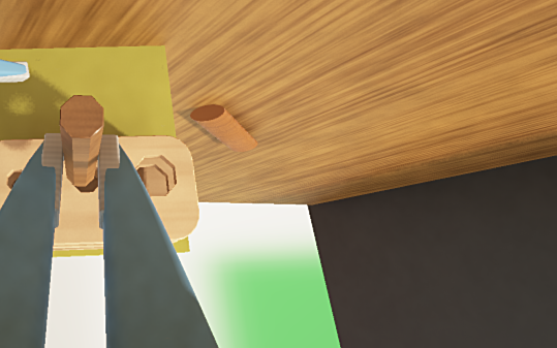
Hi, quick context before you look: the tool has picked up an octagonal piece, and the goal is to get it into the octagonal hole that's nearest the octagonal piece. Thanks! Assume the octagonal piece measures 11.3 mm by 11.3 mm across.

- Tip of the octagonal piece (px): [80, 172]
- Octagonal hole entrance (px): [86, 177]
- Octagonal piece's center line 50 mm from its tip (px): [81, 145]
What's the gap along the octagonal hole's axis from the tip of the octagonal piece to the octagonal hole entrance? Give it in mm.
Can't tell exactly when looking along the axis: about 0 to 18 mm. A look from the side would help.
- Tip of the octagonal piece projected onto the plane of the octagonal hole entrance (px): [80, 179]
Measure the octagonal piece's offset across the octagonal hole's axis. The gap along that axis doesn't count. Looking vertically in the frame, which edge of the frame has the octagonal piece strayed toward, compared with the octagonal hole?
The bottom edge
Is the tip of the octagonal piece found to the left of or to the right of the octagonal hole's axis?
Left
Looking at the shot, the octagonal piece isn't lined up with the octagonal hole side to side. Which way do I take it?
Right
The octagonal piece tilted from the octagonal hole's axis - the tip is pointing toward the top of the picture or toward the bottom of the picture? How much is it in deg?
Up, 2.2°
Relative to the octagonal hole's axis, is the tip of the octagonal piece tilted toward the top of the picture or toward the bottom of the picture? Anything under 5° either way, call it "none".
none
